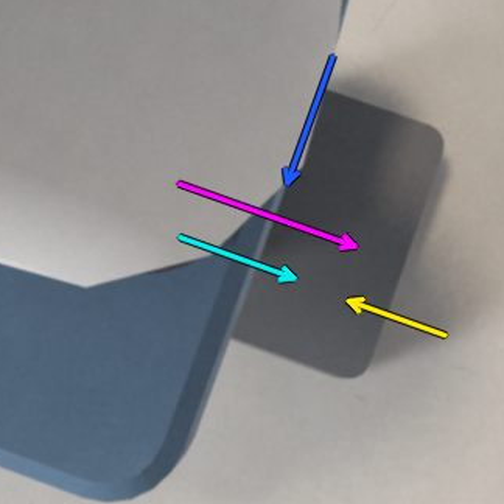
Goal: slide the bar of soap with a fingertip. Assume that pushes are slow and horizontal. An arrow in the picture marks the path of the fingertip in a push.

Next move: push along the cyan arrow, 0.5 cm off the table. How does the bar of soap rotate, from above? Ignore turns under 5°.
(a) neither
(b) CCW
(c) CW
b
